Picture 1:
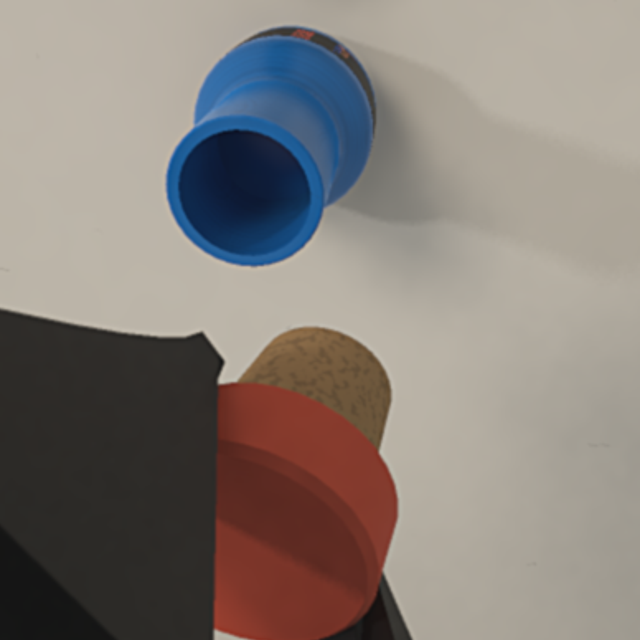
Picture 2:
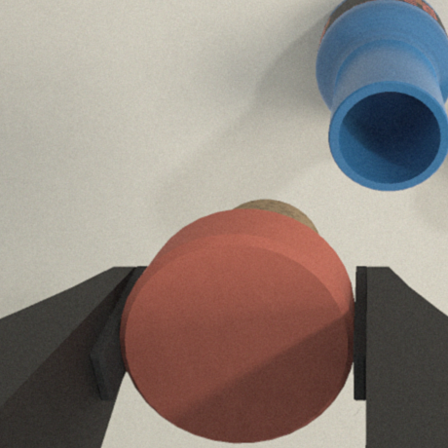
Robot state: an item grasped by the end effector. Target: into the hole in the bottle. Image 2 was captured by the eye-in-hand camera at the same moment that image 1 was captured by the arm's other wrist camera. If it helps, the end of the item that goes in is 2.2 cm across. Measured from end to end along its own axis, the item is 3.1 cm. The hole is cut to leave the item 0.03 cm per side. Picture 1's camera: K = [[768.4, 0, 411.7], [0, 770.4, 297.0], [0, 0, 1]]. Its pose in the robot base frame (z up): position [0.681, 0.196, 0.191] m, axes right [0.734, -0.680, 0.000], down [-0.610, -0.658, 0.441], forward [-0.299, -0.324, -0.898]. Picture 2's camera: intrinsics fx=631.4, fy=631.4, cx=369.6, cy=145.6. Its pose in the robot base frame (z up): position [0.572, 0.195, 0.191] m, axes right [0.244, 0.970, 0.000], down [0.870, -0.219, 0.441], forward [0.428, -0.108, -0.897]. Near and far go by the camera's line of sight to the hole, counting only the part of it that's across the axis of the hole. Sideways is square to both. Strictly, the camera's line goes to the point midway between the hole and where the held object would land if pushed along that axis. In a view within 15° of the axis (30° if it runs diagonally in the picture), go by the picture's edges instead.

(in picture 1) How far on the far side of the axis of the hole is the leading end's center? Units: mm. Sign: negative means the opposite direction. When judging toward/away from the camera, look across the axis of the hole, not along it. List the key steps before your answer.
Picture 1: leading end at (324, 385), hole at (244, 195)
Picture 2: leading end at (266, 251), hole at (389, 139)
Let g be the gap along the axis, d the offset away from picture 1's camera, and s the offset to the right in picture 1
s ≈ 21.4 mm
In picture 1 it looks 17.3 mm out along the axis: 0.38 g + 0.91 d - 0.19 s = 17.3
In picture 2 it looks 18.6 mm out along the axis: 0.43 g - 0.74 d + 0.52 s = 18.6
Solving: g = 33.6 mm, d = 9.4 mm
Answer: 9.4
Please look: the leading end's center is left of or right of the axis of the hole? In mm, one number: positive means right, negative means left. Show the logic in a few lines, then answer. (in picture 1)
Leading end at (324, 385), hole at (244, 195)
Gap along the axis ≈ 33.7 mm
Pushed straight in, it lands at (343, 284)
Its miss has a component of 122.8 px right
Scale that way ≈ 5.75 px/mm
Offset = 122.8 / 5.75 = 21.4 mm
Answer: 21.4
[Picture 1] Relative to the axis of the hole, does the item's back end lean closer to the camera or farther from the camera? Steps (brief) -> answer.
If it were straight, the item would be seen about 33° from end-on
It's seen about 41° from end-on
Its back end leans 41 - 33 = 8° farther from the camera, so its leading end points closer to the camera
Answer: Farther
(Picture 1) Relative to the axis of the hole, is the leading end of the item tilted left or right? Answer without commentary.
Right
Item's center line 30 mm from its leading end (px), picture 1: (241, 549)
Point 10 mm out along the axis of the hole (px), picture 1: (232, 215)
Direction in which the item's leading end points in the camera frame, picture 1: [0.20, -0.50, 0.84]
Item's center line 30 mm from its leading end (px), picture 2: (238, 343)
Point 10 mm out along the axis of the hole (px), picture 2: (390, 160)
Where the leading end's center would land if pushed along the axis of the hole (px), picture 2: (288, 163)
